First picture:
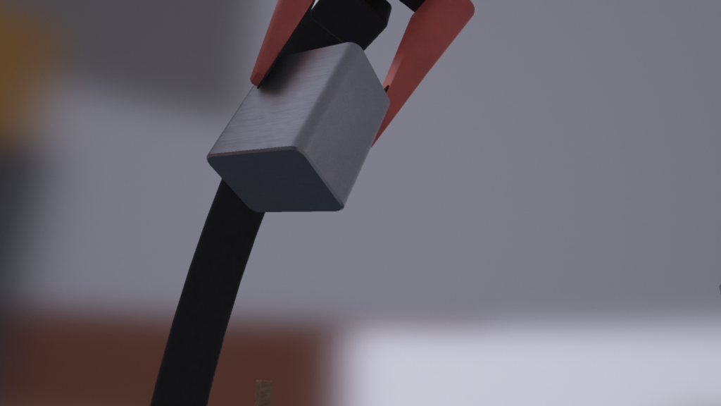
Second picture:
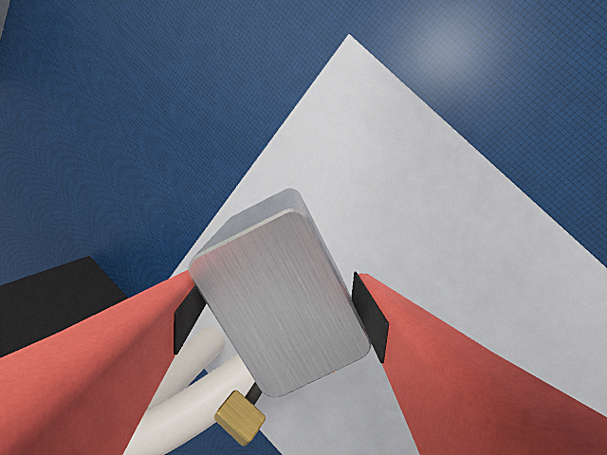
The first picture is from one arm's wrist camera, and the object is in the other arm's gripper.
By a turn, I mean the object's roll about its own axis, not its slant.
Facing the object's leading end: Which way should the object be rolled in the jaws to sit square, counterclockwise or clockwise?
Counterclockwise
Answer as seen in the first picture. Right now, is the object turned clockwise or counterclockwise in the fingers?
Clockwise
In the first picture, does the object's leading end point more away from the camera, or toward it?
Toward
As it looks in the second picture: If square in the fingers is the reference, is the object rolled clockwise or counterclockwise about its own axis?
Counterclockwise
